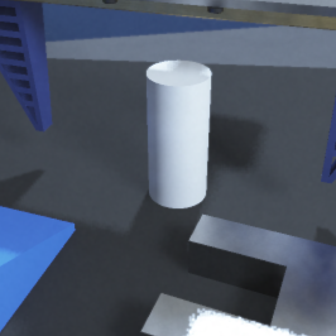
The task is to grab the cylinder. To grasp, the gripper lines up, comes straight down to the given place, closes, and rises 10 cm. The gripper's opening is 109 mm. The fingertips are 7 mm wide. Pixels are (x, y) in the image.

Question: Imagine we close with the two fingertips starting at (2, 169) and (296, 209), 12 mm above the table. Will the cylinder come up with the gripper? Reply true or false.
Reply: false
